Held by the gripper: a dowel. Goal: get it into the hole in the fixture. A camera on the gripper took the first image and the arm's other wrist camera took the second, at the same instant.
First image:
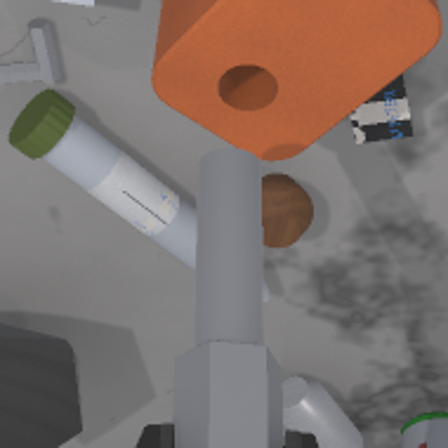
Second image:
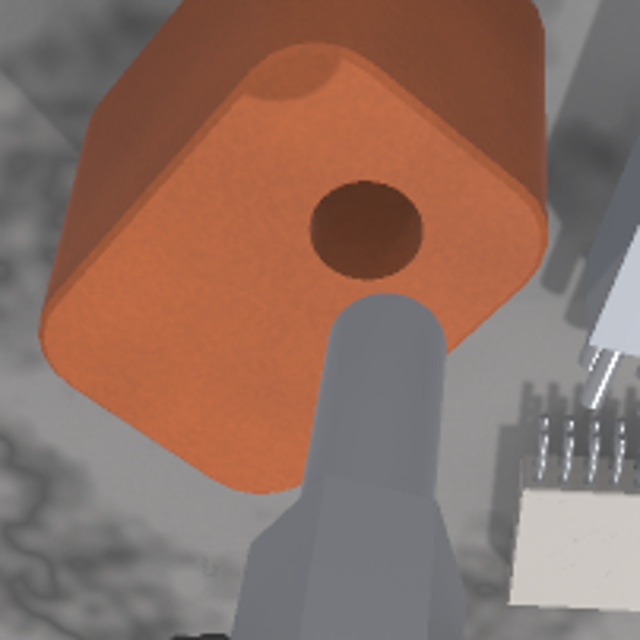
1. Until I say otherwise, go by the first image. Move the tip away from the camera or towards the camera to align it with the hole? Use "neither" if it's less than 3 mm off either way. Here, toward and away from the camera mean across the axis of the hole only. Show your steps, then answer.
The first image: tip at (229, 166), hole at (247, 88)
The second image: tip at (386, 349), hole at (366, 231)
Let g be the gap along the axis, d the offset away from the first image's camera, and s the offset to the right in the first image
s ≈ -3.0 mm
In the first image it looks 14.8 mm out along the axis: 0.61 g + 0.79 d + 0.01 s = 14.8
In the second image it looks 10.8 mm out along the axis: 0.56 g - 0.83 d + 0.03 s = 10.8
Solving: g = 22.0 mm, d = 1.8 mm
Answer: neither
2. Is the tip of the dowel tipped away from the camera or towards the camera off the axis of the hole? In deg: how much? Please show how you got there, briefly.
If it were straight, the dowel would be seen about 42° from end-on
It's seen about 53° from end-on
Its rear end leans 53 - 42 = 11° away from the camera, so its tip points towards the camera
Answer: 11° towards
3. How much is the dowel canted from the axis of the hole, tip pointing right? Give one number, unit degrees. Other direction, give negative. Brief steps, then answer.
Tip at (229, 166)
50 mm back along its center line: (228, 417)
If it were straight, that would be at (220, 387)
The difference has a component of 8.2 px right
At about 6.36 px/mm, that's 8.2 / 6.36 = 1.3 mm
Its rear end leans asin(1.3 / 50) = 1° that way, so its tip points left
Answer: -1
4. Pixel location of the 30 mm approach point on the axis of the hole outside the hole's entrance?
(245, 189)
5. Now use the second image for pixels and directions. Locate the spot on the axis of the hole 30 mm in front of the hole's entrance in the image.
(351, 414)
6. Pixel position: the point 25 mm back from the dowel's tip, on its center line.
(370, 475)
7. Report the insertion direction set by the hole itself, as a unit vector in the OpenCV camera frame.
[0.07, -0.77, 0.63]
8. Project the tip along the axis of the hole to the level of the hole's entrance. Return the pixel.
(395, 218)
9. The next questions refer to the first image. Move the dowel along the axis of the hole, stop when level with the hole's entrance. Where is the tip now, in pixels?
(232, 94)
